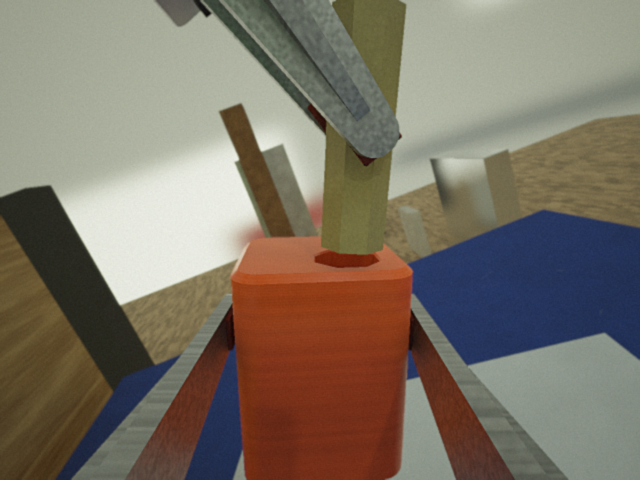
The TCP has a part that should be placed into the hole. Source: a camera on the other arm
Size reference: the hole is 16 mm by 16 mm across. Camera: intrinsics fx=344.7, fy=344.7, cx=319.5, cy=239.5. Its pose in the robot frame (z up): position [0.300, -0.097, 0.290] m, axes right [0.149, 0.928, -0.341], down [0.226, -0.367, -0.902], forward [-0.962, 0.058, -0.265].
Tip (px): (351, 244)
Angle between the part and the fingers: 41.4°
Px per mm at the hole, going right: 3.9
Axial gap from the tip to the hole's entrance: 4.8 mm
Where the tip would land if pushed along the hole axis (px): (351, 264)
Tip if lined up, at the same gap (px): (346, 238)
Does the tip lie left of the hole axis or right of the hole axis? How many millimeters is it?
Right, 1.1 mm
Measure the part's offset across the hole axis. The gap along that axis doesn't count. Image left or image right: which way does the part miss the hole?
Image right
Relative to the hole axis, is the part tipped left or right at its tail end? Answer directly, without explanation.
Right
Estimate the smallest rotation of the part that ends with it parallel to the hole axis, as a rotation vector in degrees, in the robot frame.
[2, -3, 1]
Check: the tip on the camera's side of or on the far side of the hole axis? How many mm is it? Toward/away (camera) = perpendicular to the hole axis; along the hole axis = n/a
Camera's side, 6.1 mm
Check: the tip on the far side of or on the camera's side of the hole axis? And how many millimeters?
Camera's side, 6.1 mm
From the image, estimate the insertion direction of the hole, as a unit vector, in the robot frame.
[0.00, -0.34, -0.94]
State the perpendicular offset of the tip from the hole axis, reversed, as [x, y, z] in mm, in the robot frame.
[-6.2, 0.3, -0.1]
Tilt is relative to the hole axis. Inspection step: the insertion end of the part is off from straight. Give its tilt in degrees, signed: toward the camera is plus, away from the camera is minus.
-2.1°
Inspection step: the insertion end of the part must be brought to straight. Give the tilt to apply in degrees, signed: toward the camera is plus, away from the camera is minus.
2.1°
